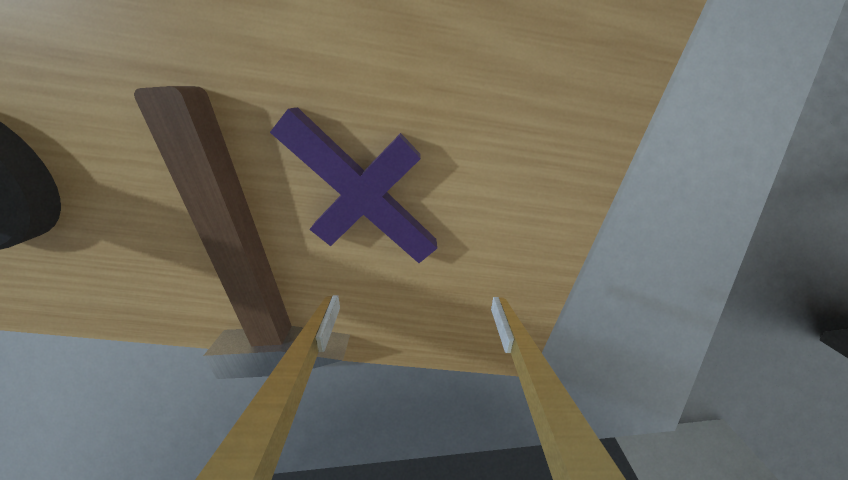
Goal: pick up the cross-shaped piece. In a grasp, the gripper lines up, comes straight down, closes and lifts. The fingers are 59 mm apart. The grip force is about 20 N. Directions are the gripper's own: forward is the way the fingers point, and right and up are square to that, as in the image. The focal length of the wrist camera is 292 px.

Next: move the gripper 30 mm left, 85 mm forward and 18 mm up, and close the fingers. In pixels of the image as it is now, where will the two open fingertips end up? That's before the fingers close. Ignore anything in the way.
(319, 187) and (416, 189)

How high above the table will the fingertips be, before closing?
7 mm

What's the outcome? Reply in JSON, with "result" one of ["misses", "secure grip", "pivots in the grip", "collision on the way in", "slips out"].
{"result": "secure grip"}
